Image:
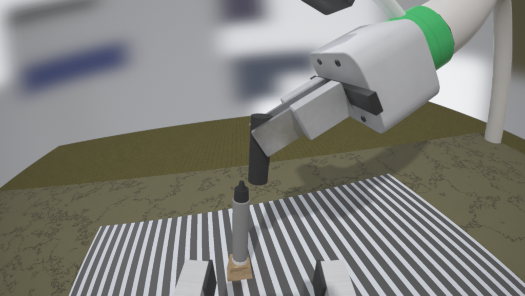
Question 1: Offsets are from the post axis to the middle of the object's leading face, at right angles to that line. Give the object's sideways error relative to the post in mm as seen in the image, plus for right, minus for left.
+12 mm
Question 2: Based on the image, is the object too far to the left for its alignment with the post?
No
